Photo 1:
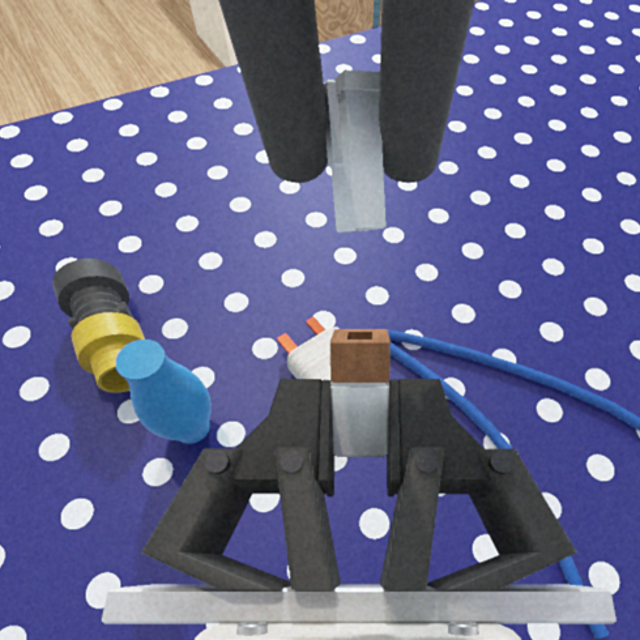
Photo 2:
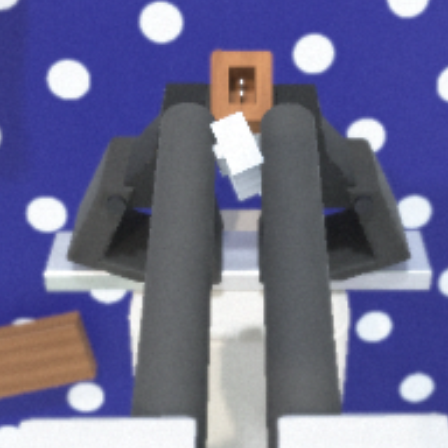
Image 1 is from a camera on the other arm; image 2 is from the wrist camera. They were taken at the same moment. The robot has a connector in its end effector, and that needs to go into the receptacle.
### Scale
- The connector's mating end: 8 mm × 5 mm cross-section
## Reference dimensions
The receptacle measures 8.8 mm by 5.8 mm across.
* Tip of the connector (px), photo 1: (360, 230)
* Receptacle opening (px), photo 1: (360, 335)
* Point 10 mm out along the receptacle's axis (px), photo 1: (360, 291)
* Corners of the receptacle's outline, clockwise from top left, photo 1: (348, 331), (372, 331), (373, 339), (346, 339)
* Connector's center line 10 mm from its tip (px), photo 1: (355, 158)
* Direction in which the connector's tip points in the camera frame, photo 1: [0.07, 0.94, 0.33]
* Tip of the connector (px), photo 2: (244, 176)
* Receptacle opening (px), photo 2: (241, 84)
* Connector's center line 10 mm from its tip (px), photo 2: (240, 160)
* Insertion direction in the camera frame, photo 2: [-0.06, 0.33, 0.94]
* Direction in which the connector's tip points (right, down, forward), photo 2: [0.01, 0.32, 0.95]
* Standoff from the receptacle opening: 22 mm
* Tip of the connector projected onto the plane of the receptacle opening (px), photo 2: (243, 207)
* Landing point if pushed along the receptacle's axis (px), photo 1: (360, 367)
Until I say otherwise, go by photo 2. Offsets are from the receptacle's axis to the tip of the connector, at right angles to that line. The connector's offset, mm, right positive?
1 mm
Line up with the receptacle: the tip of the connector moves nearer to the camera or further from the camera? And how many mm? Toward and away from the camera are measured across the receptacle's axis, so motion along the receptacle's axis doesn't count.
27 mm further
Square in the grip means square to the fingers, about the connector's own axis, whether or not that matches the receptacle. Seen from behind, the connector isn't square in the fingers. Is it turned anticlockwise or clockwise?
anticlockwise
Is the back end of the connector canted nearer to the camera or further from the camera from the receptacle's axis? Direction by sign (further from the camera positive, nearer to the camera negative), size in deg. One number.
0
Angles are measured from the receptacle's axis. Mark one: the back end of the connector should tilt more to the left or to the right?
right
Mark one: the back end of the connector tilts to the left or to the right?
left
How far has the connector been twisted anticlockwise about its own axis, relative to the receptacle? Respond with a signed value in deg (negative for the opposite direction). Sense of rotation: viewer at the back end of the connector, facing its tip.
23
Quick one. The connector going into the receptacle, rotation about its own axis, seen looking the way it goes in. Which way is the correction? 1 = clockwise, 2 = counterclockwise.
1
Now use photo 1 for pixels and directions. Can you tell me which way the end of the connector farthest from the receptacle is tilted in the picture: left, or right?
Left
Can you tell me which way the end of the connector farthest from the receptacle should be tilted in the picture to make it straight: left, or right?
Right
